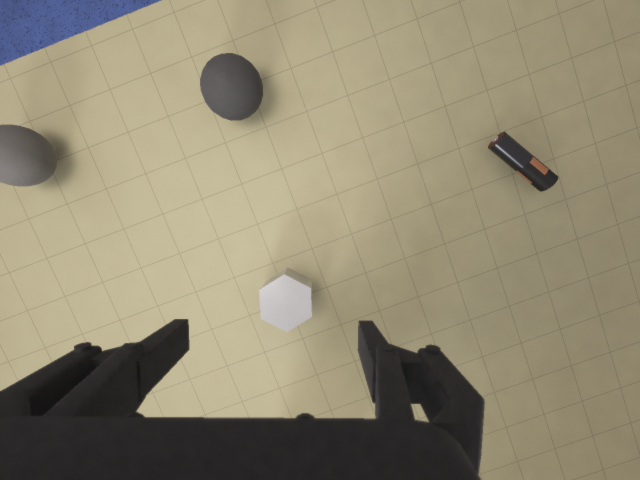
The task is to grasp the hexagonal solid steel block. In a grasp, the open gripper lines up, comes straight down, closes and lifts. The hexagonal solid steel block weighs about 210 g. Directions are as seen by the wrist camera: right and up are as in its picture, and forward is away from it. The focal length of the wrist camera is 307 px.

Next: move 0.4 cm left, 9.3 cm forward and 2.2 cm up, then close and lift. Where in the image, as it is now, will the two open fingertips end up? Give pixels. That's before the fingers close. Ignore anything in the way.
(237, 266) and (336, 267)

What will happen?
A finger catches its edge, and pushes it aside.
